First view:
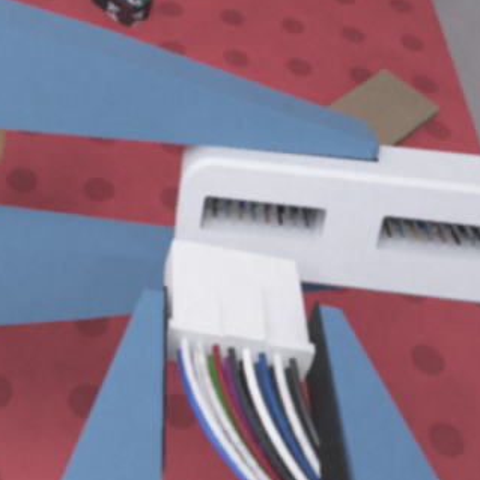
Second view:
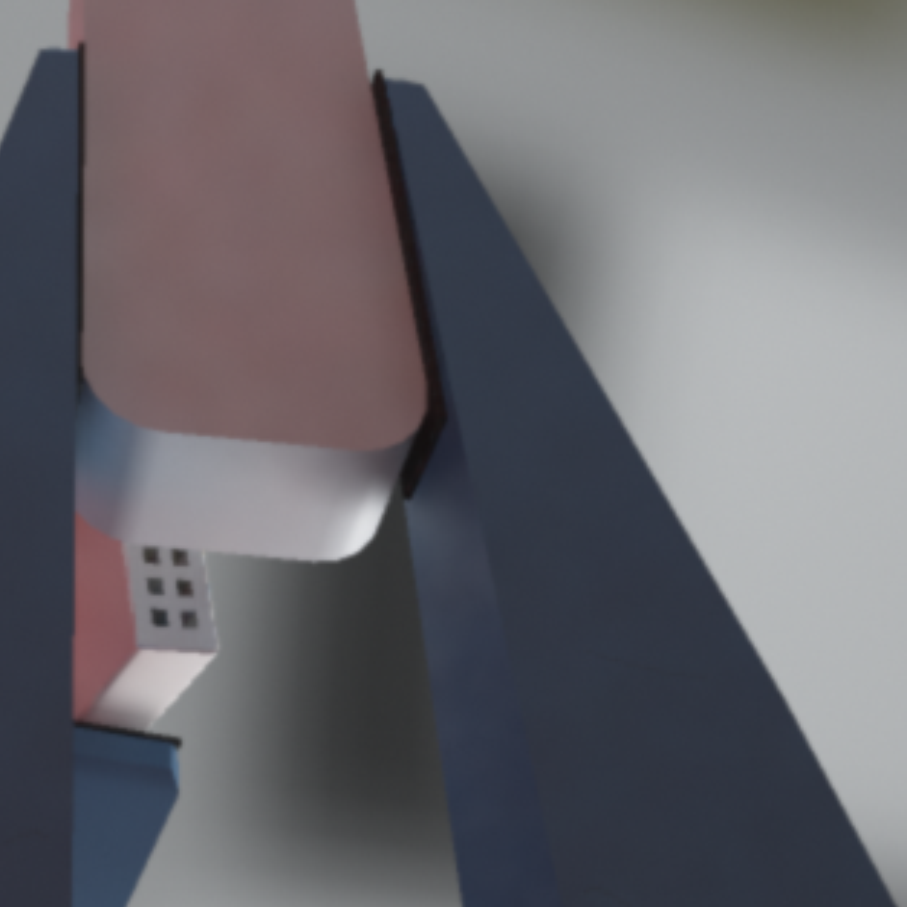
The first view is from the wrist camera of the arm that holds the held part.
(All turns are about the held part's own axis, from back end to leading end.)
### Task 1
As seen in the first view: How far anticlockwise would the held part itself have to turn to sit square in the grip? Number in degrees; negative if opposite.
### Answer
6
